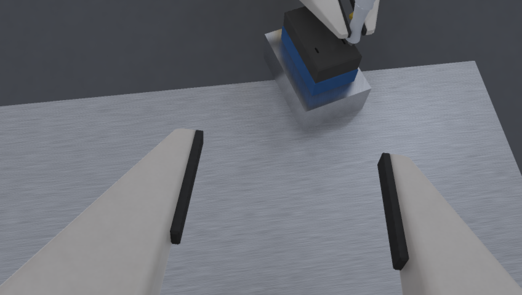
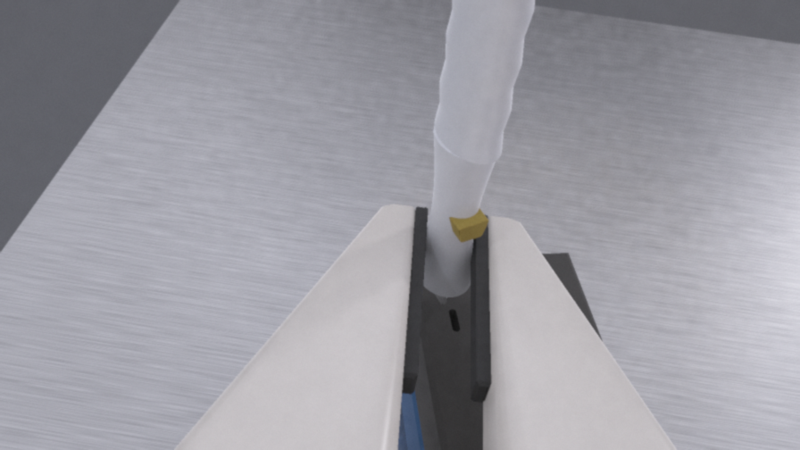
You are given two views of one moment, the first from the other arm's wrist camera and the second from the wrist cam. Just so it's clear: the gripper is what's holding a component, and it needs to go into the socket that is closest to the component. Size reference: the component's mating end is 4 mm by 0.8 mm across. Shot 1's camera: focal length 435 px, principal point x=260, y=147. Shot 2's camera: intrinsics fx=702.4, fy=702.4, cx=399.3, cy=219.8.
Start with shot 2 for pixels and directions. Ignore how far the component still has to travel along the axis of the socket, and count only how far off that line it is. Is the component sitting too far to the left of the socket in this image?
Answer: Yes
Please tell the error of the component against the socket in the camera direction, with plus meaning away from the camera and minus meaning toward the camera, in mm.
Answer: +3.1 mm
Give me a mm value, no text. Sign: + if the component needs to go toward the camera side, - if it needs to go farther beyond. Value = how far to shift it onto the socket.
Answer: 3.1
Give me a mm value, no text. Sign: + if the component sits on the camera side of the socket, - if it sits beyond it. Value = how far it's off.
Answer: -3.1
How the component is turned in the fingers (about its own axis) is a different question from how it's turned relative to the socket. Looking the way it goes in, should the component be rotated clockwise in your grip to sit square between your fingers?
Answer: Yes
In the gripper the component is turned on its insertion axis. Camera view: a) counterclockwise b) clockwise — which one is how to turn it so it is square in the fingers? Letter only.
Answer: b
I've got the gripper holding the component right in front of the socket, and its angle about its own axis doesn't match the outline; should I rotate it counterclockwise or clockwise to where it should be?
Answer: Rotate it 18° clockwise.
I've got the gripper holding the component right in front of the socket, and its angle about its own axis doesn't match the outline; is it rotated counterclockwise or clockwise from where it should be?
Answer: It's rotated 18° counterclockwise from where it should be.
